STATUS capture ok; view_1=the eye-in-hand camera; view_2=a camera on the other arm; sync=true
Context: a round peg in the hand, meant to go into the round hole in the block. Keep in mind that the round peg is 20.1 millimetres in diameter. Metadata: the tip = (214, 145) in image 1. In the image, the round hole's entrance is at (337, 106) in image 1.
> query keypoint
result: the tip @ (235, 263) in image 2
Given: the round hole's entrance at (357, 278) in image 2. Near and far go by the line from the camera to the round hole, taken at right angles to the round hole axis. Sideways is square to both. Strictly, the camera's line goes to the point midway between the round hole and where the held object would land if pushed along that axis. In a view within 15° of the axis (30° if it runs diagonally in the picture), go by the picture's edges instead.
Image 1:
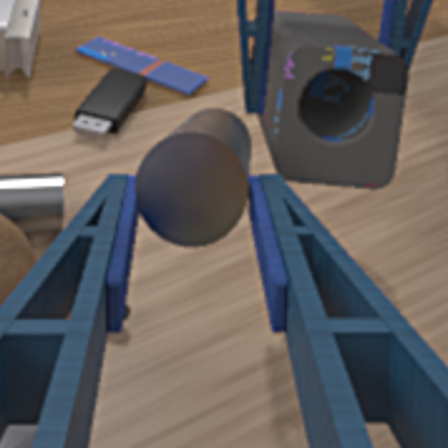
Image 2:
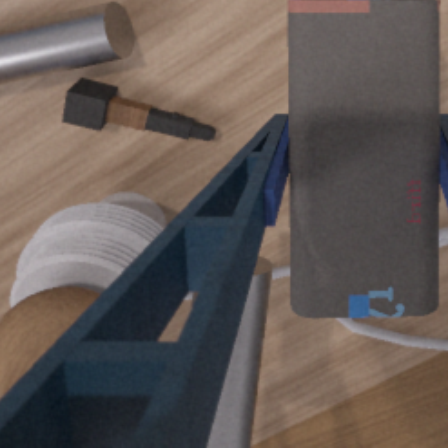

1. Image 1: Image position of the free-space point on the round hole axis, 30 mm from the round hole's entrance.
(363, 141)
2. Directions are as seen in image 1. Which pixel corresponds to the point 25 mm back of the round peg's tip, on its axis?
(208, 157)
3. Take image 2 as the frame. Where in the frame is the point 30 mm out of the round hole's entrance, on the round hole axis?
(357, 395)
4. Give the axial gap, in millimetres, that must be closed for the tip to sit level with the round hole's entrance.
2.5 mm
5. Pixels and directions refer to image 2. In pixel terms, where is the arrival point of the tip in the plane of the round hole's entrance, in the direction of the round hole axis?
(235, 254)
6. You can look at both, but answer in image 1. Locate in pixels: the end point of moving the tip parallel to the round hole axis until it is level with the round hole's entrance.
(214, 142)
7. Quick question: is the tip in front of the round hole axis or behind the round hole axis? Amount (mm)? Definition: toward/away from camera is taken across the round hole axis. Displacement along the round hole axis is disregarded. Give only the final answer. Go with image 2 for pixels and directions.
16.0 mm behind
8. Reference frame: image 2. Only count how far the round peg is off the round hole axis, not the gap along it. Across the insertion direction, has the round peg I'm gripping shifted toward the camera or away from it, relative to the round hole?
It has shifted away from the camera.
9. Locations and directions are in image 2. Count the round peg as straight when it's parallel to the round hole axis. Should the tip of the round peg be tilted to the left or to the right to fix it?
The tip should be tilted to the left.
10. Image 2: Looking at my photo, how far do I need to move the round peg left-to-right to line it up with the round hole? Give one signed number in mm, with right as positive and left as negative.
+30.9 mm
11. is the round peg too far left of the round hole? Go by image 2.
yes
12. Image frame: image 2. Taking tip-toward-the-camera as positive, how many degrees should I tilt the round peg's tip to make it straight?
11 degrees
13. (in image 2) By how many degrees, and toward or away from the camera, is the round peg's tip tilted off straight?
11 degrees, away from the camera.
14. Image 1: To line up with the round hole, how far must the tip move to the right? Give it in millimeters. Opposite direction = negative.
+34.6
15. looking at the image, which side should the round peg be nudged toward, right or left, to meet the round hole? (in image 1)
right
